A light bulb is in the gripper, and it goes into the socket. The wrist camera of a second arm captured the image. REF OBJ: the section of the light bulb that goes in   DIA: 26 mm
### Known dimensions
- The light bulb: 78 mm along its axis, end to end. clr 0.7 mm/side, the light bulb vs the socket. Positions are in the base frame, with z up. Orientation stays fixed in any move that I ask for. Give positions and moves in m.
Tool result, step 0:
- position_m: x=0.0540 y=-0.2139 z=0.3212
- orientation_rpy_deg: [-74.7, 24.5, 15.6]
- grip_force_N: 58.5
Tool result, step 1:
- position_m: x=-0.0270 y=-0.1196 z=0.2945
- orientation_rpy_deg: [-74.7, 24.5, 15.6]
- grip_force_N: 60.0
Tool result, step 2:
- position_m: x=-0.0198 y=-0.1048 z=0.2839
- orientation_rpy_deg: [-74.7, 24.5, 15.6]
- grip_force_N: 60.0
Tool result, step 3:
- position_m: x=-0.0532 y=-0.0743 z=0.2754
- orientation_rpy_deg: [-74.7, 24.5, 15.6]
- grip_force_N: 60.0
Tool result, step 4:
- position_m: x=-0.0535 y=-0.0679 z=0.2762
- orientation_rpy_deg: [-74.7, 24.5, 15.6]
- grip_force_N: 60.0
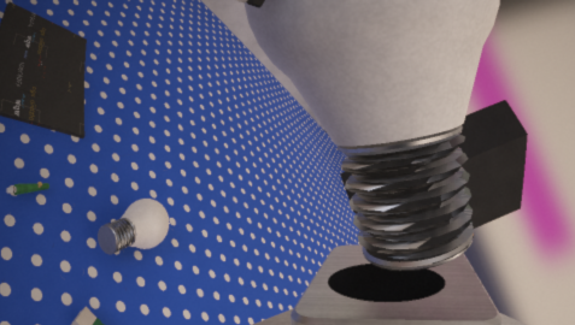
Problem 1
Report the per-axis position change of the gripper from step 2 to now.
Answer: x=-0.0337 y=0.0369 z=-0.0077
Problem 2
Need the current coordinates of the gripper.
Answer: x=-0.0535 y=-0.0679 z=0.2762
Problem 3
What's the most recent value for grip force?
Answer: 60.0 N
